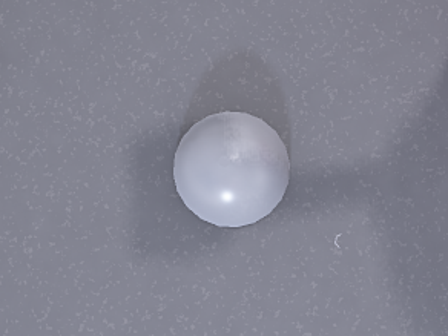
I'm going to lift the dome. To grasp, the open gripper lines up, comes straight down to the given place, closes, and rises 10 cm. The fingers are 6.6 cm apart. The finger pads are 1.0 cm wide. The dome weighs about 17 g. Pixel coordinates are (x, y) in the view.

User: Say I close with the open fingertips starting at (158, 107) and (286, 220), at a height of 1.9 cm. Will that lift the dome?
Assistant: No.
